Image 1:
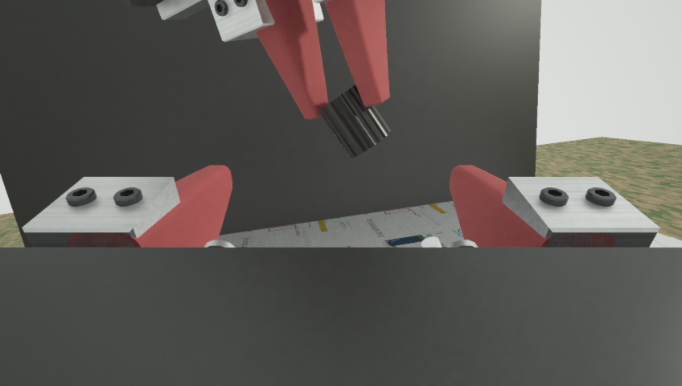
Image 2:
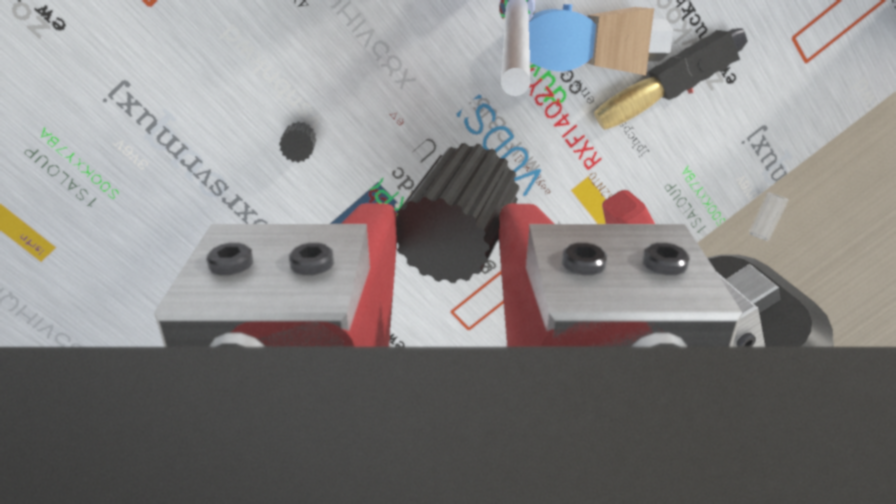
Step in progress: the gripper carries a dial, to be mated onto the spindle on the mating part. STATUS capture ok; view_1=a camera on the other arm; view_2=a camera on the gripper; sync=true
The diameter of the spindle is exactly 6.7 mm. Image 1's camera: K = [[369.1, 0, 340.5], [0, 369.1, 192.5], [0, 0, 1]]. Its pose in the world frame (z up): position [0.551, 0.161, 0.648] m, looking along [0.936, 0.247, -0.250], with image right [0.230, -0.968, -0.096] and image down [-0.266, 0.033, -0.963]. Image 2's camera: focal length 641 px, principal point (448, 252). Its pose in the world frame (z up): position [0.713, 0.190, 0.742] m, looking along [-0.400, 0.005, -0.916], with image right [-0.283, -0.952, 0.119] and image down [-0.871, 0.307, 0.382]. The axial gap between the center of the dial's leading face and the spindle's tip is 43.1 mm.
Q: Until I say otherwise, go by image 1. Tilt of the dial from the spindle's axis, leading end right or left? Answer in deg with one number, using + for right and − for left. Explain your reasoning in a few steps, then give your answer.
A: Leading end at (370, 144)
10 mm back along its center line: (353, 120)
If it were straight, that would be at (359, 117)
The difference has a component of 6.6 px left
At about 3.01 px/mm, that's 6.6 / 3.01 = 2.2 mm
Its tail end leans asin(2.2 / 10) = 13° that way, so its leading end points right
Answer: 13
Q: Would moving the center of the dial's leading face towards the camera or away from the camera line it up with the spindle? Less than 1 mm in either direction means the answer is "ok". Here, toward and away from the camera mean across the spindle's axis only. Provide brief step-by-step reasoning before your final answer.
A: Image 1: leading end at (370, 144), spindle at (429, 241)
Image 2: leading end at (475, 184), spindle at (515, 82)
Let g be the gap along the axis, d the offset away from image 1's camera, and s the offset to the right in image 1
s ≈ -7.2 mm
In image 1 it looks 37.2 mm out along the axis: 0.86 g + 0.52 d + 0.02 s = 37.2
In image 2 it looks 17.8 mm out along the axis: 0.36 g - 0.84 d - 0.39 s = 17.8
Solving: g = 43.1 mm, d = 0.6 mm
Answer: ok
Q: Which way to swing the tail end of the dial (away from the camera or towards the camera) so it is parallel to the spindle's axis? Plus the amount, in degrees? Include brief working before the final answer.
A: If it were straight, the dial would be seen about 76° from end-on
It's seen about 83° from end-on
Its tail end leans 83 - 76 = 7° away from the camera, so its leading end points towards the camera
Answer: 7° towards
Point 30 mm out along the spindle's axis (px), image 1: (403, 171)
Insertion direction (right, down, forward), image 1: [0.39, 0.86, 0.33]
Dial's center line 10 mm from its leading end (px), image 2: (457, 212)
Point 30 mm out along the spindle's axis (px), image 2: (514, 140)
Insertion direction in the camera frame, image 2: [0.09, -0.59, 0.80]
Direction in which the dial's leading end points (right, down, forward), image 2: [0.33, -0.56, 0.76]
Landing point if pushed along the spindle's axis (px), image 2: (485, 91)
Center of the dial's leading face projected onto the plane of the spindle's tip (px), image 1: (411, 247)
